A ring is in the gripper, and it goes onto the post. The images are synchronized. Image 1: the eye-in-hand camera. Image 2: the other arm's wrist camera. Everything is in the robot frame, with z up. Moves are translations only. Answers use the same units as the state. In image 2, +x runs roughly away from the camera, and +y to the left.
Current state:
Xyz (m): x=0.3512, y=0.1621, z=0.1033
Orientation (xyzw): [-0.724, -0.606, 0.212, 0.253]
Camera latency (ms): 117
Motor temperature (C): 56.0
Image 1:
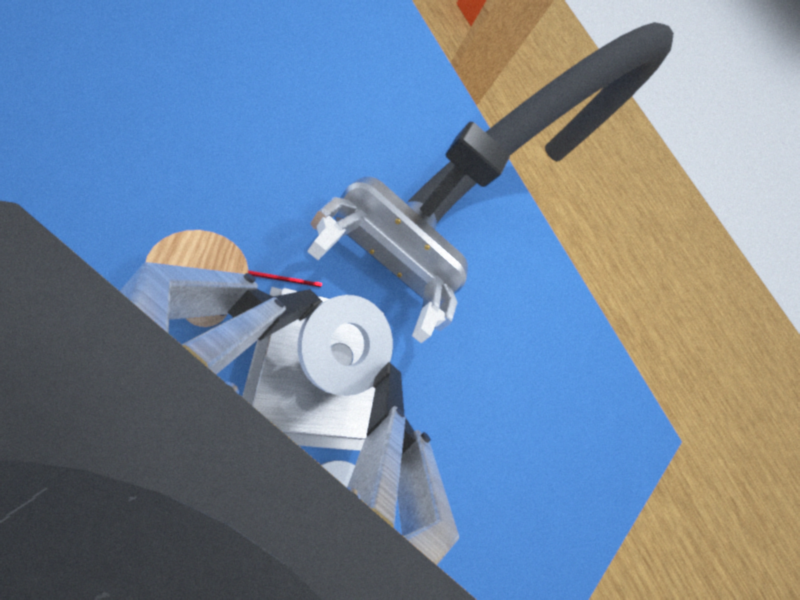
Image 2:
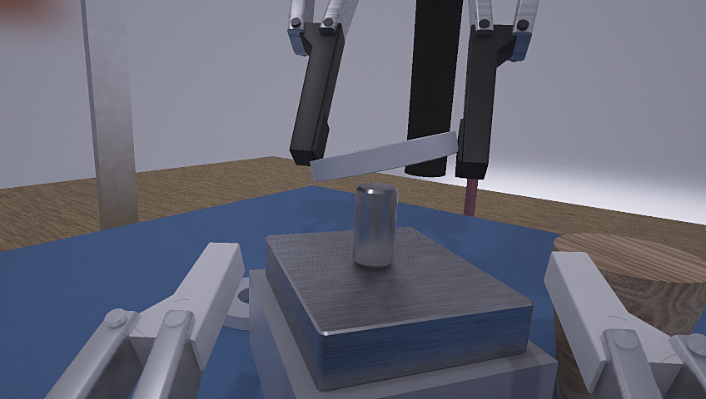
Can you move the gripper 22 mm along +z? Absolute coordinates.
x=0.3512, y=0.1621, z=0.1253

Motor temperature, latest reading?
56.0 C
